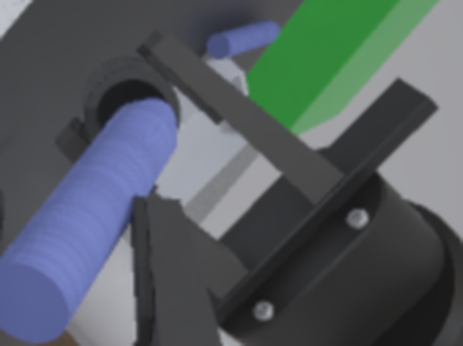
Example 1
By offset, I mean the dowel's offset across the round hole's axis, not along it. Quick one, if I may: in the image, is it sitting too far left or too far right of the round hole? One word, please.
right
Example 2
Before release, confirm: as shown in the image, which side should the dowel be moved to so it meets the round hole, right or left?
Left
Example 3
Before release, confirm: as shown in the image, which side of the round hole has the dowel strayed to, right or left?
Right
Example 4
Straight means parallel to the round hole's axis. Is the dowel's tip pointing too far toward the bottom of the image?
No
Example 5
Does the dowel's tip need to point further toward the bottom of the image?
Yes
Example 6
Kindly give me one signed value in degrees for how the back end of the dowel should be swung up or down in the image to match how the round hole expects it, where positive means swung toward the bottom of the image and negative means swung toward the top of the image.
-16°
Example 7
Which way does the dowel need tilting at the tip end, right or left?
Left
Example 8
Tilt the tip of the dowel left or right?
Left
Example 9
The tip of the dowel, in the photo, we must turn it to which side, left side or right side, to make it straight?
left
